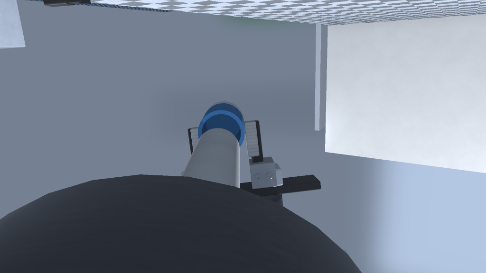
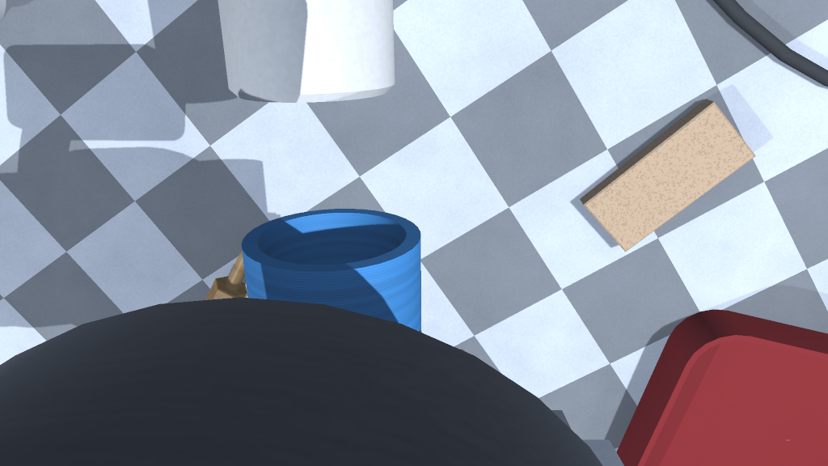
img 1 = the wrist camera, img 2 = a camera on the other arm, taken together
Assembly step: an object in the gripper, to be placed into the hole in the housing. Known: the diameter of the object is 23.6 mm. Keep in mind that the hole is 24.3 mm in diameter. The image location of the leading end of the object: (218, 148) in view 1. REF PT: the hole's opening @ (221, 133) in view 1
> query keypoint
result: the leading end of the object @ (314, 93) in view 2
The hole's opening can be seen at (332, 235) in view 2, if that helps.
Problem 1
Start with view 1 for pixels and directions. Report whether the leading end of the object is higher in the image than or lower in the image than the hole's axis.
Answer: lower

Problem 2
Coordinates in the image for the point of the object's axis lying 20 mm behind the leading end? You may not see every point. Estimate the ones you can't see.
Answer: (215, 159)

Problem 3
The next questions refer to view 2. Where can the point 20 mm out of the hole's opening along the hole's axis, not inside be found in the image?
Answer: (325, 112)

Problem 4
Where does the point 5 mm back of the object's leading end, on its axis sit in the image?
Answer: (311, 57)

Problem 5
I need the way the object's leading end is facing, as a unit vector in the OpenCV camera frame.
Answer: [0.01, 0.94, 0.34]

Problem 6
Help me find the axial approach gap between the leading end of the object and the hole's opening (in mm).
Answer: 23.3 mm

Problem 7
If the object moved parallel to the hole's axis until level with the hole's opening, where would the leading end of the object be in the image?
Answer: (324, 242)

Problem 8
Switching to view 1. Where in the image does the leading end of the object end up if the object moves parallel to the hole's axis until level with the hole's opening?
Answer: (220, 138)
